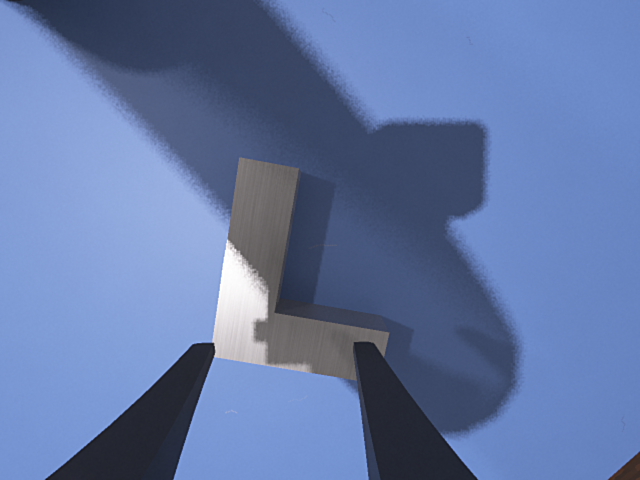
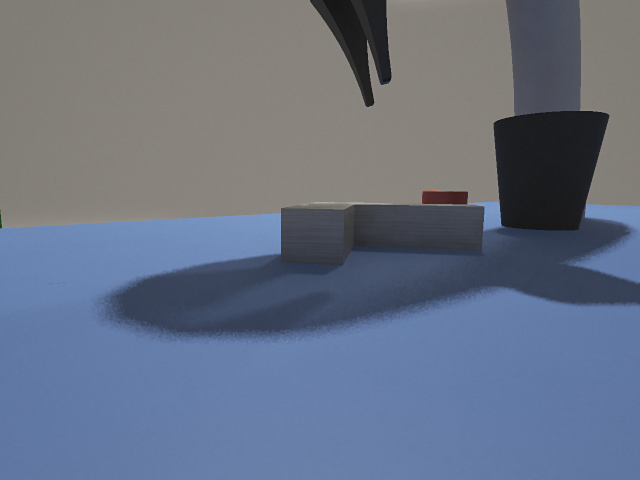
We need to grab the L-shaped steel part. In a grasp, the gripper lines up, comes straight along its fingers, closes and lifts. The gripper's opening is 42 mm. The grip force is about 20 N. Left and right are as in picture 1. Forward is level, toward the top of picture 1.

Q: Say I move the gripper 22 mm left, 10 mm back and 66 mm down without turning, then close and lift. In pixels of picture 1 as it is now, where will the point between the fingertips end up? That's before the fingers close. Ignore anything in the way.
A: (252, 307)

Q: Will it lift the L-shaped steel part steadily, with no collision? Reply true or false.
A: false
